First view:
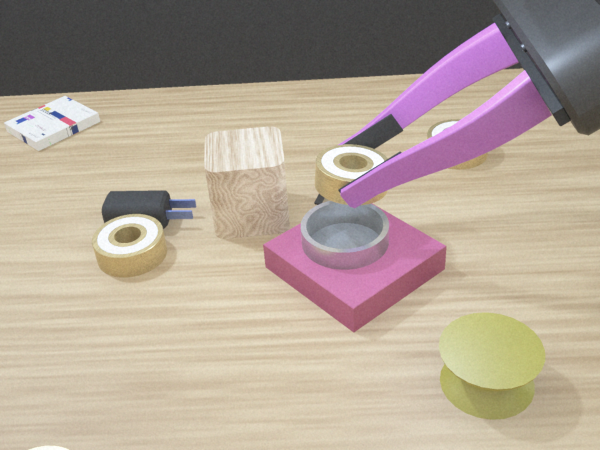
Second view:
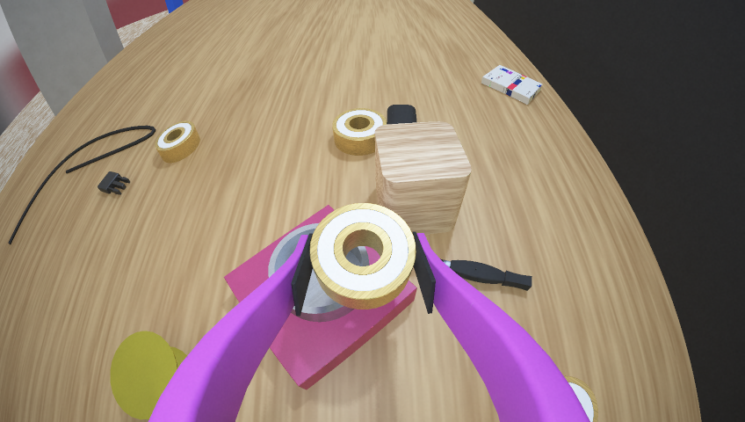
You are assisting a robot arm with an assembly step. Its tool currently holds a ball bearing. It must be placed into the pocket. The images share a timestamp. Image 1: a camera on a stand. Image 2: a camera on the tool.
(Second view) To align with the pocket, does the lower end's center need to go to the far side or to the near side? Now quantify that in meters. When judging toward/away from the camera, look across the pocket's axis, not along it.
0.011 m to the far side

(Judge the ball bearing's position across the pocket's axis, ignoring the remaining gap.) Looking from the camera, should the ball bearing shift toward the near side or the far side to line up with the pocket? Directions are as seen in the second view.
Far side

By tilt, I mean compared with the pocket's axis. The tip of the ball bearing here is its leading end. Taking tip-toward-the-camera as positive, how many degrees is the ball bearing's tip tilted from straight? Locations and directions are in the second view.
-6 degrees

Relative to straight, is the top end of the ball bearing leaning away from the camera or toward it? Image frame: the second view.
It leans 6 degrees toward the camera.
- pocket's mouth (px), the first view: (344, 224)
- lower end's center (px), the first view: (351, 185)
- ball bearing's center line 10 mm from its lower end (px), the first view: (352, 171)
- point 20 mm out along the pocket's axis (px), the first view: (343, 197)
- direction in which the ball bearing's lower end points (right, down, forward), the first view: [-0.04, 0.82, 0.57]
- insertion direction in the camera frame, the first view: [0.06, 0.79, 0.60]
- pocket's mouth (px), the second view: (317, 264)
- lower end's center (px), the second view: (362, 262)
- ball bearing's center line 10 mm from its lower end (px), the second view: (362, 253)
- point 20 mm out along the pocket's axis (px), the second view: (310, 244)
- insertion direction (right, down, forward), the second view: [0.02, 0.61, 0.79]
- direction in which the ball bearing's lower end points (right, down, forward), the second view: [-0.02, 0.53, 0.85]
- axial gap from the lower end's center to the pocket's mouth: 0.012 m
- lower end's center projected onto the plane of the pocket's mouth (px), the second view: (364, 273)
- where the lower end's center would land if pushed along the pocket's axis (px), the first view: (351, 201)
